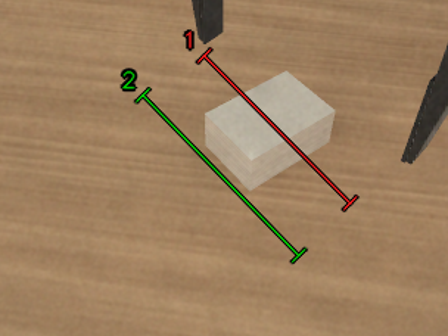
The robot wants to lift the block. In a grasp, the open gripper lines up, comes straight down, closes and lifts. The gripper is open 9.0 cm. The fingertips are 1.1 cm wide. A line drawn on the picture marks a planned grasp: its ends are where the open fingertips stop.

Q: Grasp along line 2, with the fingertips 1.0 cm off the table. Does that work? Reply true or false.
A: false
